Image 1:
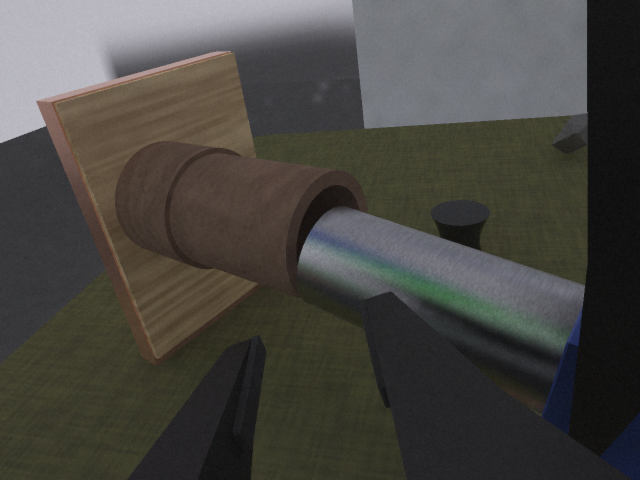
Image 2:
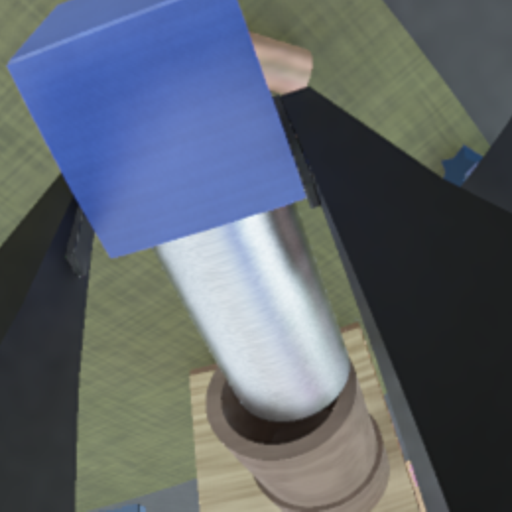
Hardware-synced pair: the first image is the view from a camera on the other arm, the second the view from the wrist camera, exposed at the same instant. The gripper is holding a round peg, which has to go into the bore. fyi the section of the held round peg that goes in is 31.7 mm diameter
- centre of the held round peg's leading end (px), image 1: (329, 255)
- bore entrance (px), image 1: (331, 237)
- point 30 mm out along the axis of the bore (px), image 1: (418, 259)
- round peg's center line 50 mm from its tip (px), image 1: (489, 319)
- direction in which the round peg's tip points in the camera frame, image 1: [-0.80, -0.31, 0.51]
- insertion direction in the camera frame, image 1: [-0.78, -0.20, 0.59]
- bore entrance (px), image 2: (279, 390)
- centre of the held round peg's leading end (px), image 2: (291, 372)
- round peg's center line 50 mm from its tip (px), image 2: (233, 245)
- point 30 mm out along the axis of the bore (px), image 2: (248, 337)
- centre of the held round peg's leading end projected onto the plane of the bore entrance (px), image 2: (293, 376)
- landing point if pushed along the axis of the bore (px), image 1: (323, 254)
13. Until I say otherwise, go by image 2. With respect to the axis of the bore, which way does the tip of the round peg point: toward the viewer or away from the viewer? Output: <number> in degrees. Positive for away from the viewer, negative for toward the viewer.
-7
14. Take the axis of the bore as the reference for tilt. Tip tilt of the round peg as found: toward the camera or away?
As found, the tip is tilted 7° toward the camera.
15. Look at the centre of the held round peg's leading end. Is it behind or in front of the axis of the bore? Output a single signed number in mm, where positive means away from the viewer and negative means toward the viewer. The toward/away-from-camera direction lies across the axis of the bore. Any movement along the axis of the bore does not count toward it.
2.3
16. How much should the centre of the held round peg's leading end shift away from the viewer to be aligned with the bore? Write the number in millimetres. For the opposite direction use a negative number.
-2.3
